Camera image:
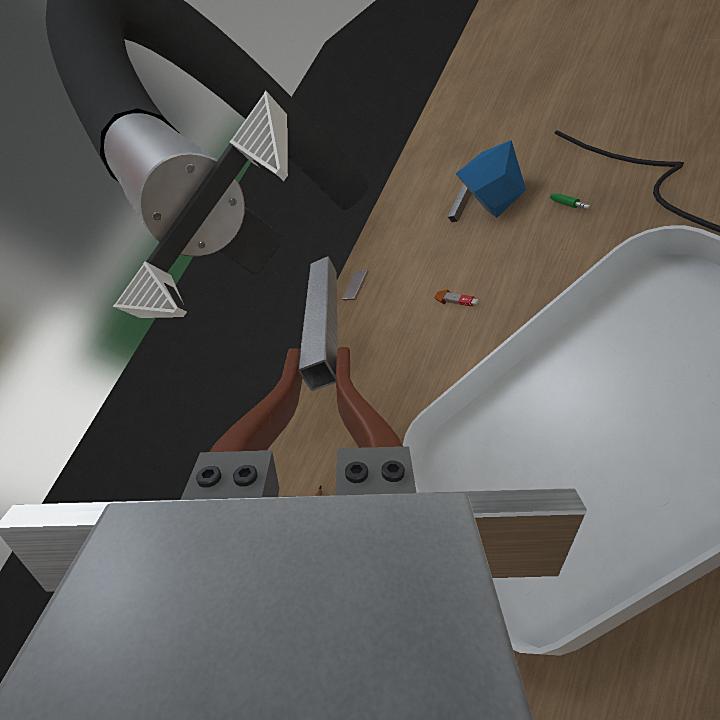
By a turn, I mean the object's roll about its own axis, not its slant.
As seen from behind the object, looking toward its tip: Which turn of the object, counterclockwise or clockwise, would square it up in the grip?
Clockwise
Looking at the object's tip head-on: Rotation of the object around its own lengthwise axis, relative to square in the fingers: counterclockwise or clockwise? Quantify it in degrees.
Clockwise, 21.4 degrees
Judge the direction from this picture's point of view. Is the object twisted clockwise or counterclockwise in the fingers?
Counterclockwise
